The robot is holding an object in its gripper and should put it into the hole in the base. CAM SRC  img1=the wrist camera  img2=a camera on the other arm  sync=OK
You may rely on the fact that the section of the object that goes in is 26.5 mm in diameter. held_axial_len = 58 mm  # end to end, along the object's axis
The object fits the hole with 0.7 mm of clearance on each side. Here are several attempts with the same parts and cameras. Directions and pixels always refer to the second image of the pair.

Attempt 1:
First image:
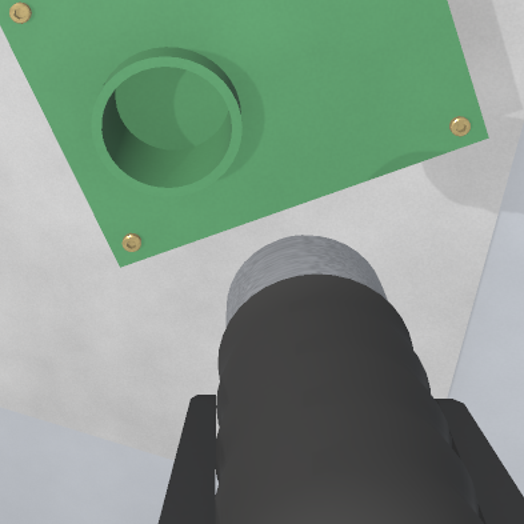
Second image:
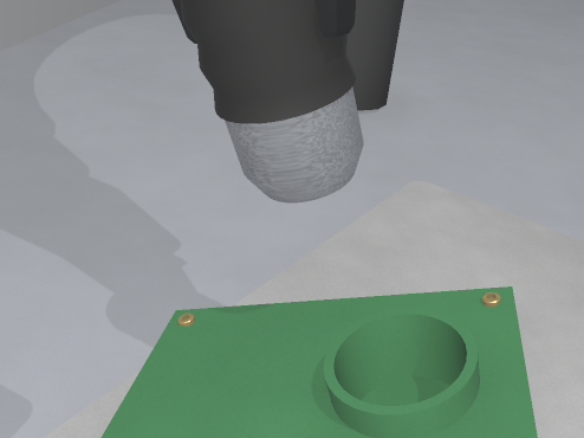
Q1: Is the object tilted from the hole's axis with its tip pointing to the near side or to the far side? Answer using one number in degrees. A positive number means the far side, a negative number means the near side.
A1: +5

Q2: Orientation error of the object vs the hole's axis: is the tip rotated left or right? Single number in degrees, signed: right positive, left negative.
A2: +2

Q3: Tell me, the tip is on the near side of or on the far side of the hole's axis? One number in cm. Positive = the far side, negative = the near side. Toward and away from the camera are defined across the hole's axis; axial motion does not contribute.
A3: +2.91

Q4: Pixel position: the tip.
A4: (309, 176)

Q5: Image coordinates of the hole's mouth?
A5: (399, 356)

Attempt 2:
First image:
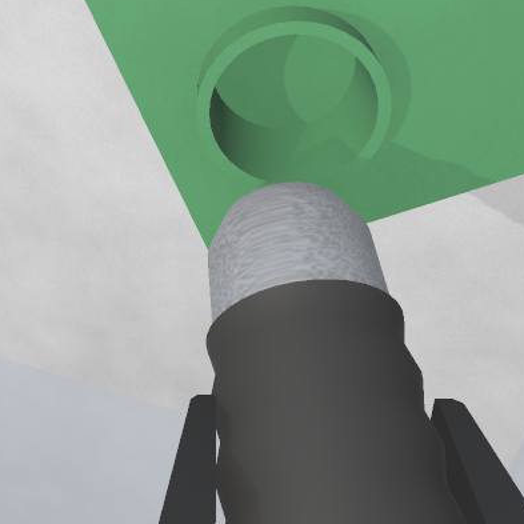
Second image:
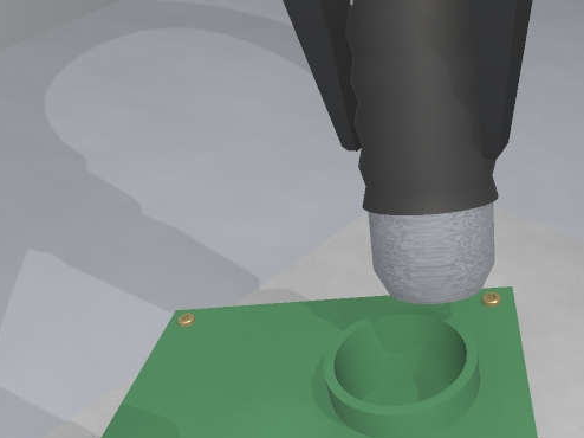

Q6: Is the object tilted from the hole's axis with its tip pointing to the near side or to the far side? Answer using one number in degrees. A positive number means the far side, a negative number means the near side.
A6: -16

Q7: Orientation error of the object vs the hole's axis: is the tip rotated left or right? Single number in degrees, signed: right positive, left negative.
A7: -4

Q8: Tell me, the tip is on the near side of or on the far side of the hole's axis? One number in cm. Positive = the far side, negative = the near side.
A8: +1.51

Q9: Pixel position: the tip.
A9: (434, 287)

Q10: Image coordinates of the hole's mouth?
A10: (399, 356)

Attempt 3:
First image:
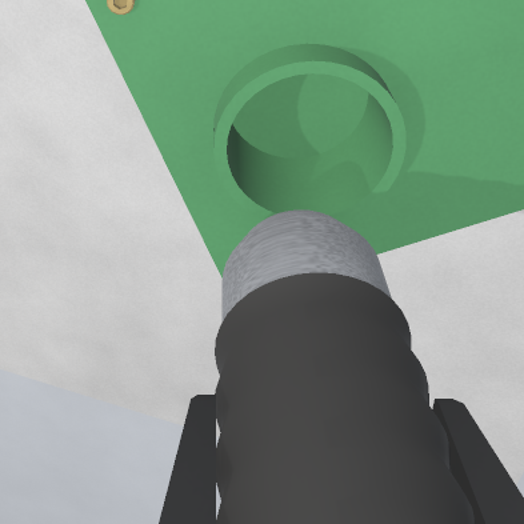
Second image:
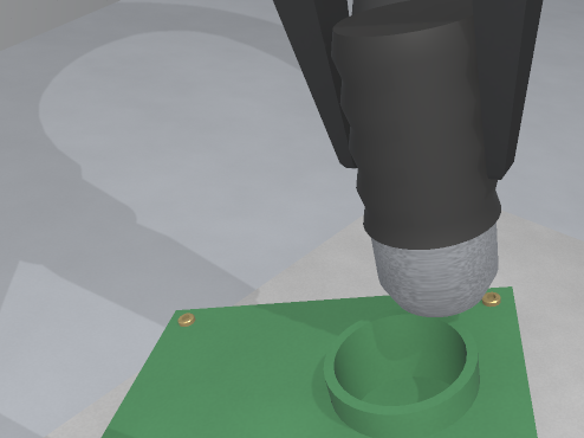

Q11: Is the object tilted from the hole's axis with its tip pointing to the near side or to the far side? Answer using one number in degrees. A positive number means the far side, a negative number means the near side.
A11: 0

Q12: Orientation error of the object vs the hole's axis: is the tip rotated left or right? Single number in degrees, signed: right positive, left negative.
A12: 0

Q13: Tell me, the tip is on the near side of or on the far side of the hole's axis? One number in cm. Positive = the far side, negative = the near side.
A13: +1.70

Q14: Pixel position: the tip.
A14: (439, 288)

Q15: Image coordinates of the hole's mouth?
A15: (399, 356)
